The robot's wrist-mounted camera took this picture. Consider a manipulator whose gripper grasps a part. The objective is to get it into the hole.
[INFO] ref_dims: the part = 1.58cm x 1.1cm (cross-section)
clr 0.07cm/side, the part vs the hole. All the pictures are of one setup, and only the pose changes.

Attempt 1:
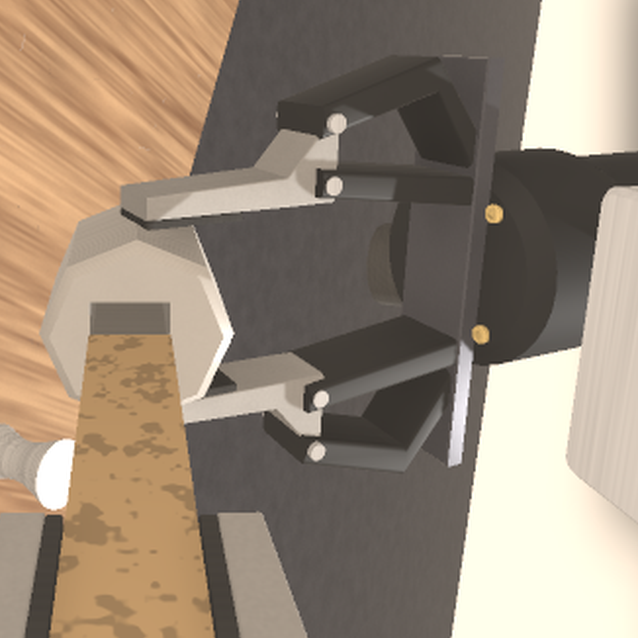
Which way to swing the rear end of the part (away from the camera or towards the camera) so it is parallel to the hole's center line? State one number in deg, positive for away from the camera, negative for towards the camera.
0
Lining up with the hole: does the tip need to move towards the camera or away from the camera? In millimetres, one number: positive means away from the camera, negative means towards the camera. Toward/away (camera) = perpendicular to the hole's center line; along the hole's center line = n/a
0.0
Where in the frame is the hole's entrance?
[129, 330]

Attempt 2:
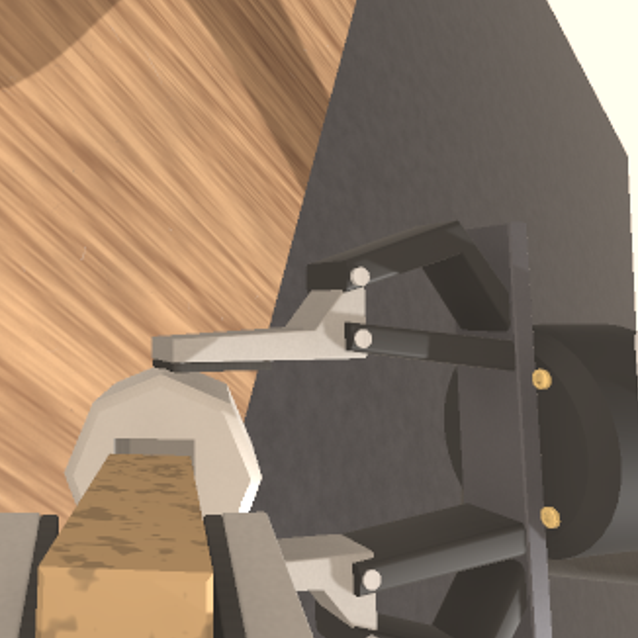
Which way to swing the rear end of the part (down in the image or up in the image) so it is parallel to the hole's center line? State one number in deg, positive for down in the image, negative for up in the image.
4
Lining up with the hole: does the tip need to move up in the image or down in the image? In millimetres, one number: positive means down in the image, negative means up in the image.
-0.3
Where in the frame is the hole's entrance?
[153, 468]

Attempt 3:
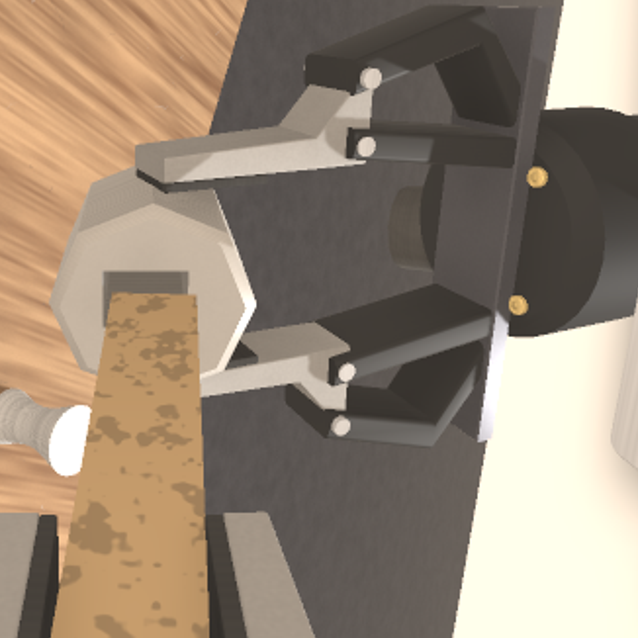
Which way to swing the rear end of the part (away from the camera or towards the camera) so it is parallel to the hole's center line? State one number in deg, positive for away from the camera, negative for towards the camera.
-6
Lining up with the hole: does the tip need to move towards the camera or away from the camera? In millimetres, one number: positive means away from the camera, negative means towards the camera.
-0.4
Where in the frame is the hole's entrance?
[145, 299]

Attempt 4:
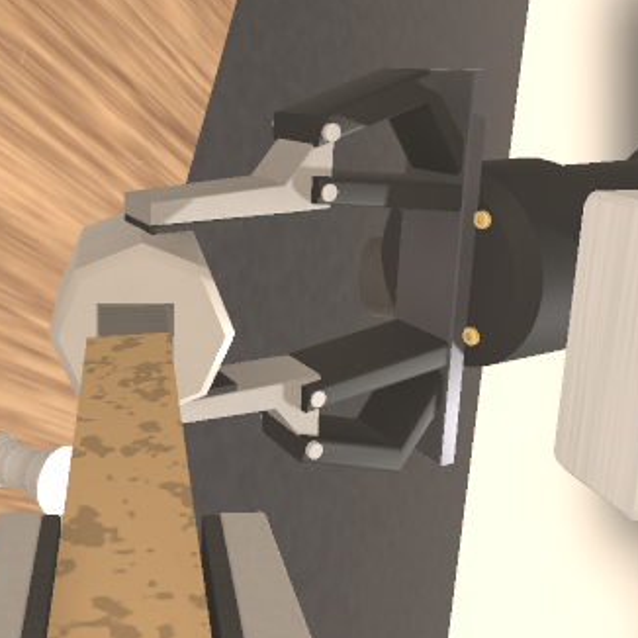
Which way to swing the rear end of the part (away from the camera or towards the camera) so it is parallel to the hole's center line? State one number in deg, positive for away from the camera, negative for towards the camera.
-1
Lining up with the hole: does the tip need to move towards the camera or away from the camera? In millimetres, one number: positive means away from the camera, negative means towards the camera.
2.1
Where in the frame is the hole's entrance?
[135, 329]

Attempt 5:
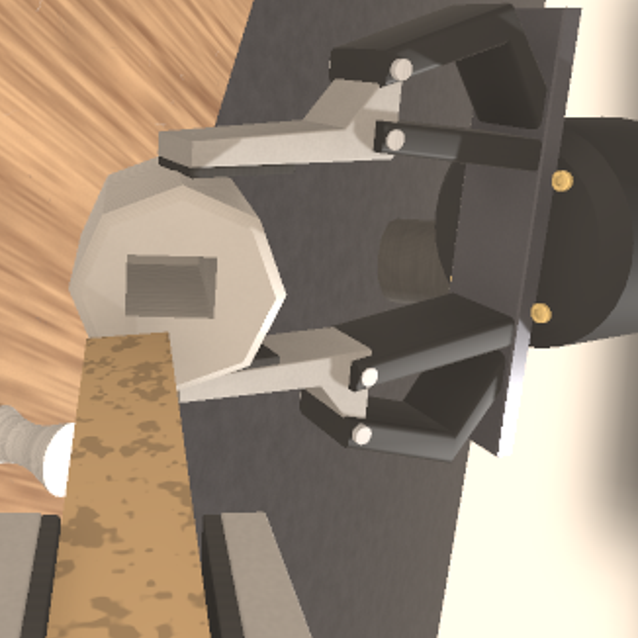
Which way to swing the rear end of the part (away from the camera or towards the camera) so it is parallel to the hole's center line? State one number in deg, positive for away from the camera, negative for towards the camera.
0
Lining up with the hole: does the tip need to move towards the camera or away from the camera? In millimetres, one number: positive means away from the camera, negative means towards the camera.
-14.1
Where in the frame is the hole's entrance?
[170, 286]

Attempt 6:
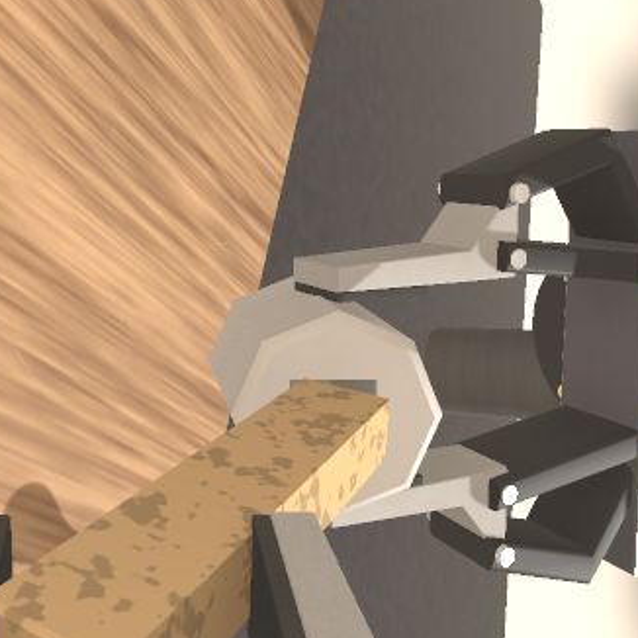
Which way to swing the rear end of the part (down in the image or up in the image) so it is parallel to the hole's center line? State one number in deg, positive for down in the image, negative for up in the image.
-1
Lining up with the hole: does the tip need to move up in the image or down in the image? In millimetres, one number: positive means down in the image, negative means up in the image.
2.4
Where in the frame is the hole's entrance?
[332, 410]

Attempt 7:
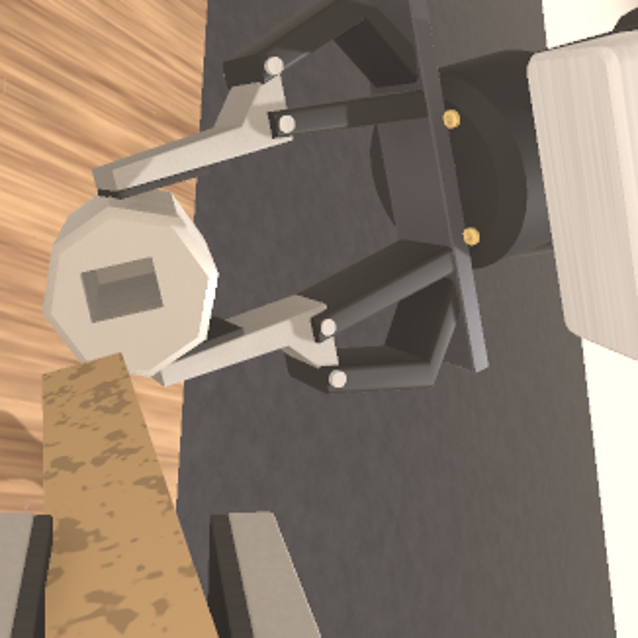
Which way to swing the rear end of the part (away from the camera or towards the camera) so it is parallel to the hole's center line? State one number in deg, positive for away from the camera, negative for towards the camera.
3
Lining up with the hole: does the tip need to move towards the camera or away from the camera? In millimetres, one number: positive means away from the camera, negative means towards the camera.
-12.2
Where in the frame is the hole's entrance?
[121, 290]

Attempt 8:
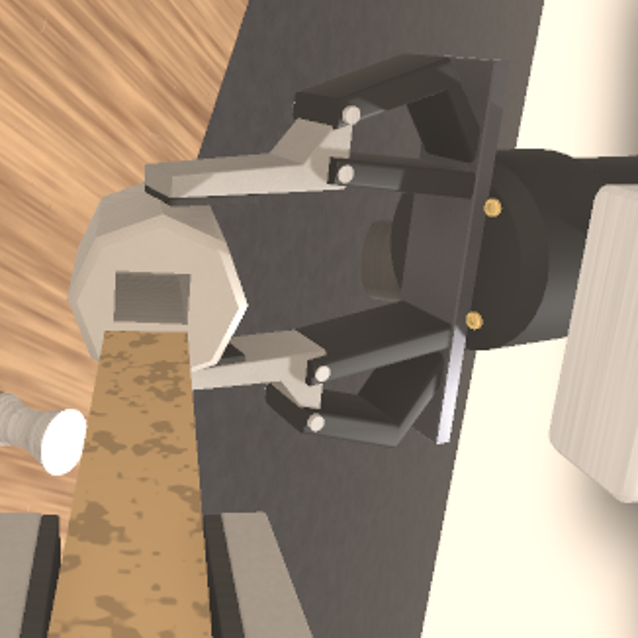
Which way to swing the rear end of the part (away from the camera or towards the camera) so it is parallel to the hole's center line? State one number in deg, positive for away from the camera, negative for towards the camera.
0
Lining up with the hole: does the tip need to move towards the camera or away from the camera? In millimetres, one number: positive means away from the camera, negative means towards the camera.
-1.2
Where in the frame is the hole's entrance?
[151, 298]
